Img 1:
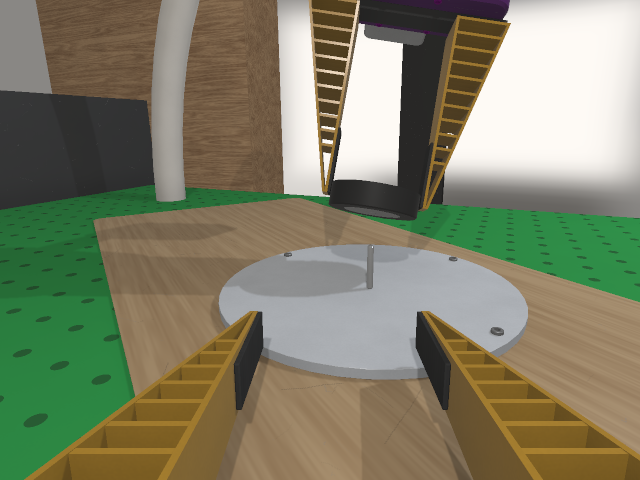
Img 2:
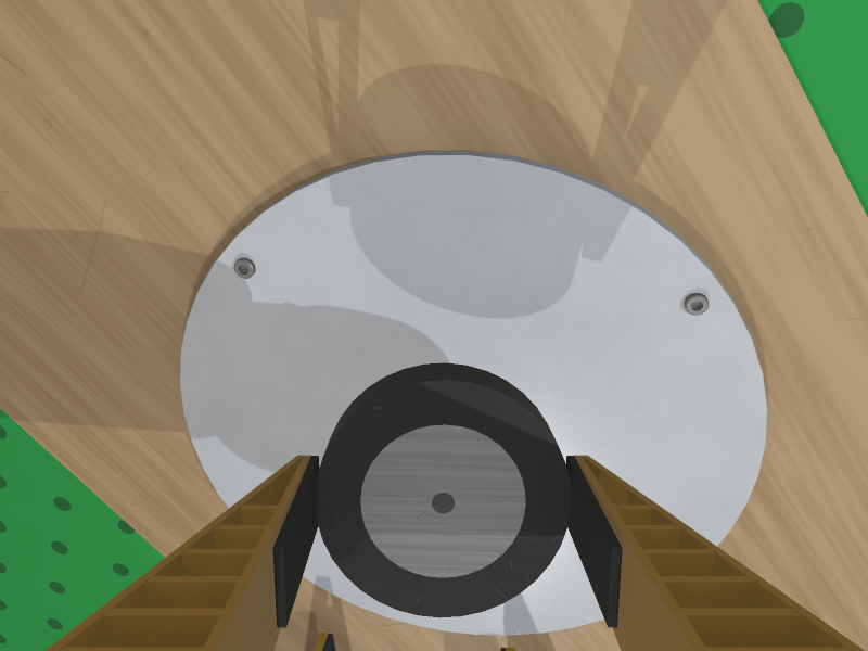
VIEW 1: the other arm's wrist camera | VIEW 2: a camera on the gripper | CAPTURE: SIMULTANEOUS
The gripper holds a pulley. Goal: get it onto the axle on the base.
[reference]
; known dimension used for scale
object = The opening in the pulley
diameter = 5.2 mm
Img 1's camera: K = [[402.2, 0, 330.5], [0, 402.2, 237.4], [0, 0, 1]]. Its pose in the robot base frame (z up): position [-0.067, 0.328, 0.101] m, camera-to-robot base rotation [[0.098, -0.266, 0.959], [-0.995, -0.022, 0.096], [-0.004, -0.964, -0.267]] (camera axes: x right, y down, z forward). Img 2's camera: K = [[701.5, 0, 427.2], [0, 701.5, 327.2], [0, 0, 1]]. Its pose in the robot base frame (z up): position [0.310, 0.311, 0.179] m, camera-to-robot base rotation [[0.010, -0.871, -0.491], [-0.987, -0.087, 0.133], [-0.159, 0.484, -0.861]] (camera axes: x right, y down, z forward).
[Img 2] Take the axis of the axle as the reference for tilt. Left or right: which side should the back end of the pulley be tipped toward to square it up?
Left

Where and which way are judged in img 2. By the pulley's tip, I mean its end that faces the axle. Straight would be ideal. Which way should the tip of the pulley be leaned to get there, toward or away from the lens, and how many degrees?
Toward the lens, 18.5°

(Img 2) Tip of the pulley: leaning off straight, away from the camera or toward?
Away

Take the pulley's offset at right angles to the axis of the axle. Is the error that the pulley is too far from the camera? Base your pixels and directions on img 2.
No

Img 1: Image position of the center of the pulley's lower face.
[371, 212]

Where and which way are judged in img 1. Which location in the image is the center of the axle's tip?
[370, 245]

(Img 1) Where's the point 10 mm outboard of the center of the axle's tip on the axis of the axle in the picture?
[371, 228]

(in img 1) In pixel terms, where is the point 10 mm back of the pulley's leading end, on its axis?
[374, 197]

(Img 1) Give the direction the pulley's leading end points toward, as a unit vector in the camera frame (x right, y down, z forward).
[-0.17, 0.98, -0.02]

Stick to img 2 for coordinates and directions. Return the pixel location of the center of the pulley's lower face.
[441, 475]

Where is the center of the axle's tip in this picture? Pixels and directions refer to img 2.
[445, 517]

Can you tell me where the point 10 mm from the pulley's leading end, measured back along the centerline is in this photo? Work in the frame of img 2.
[442, 493]

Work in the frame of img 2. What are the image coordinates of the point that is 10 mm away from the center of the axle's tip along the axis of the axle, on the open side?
[440, 543]

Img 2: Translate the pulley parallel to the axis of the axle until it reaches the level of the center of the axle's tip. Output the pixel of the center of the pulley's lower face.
[449, 440]

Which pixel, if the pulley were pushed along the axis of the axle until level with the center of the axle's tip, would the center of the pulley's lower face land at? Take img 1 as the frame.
[371, 233]
